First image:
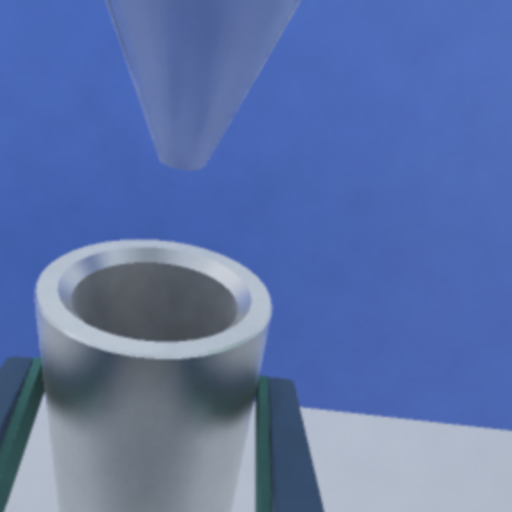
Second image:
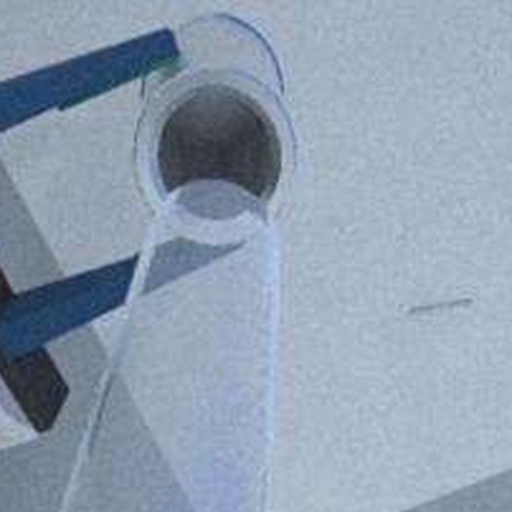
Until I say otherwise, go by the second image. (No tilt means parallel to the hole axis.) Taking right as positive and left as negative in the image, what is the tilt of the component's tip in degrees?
5°
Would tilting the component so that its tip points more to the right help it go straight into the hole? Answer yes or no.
no
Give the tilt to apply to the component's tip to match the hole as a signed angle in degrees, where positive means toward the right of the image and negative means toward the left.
-5°
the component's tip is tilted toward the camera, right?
yes
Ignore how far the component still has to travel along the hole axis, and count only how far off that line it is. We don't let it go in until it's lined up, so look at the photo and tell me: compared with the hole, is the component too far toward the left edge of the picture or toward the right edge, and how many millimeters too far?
Toward the right edge, 1.2 mm
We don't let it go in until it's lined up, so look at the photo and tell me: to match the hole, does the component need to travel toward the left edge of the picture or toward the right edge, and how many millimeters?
Toward the left edge, 1.2 mm
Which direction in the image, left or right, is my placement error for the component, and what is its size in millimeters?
Right, 1.2 mm
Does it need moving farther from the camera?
No.
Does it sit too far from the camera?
Yes.
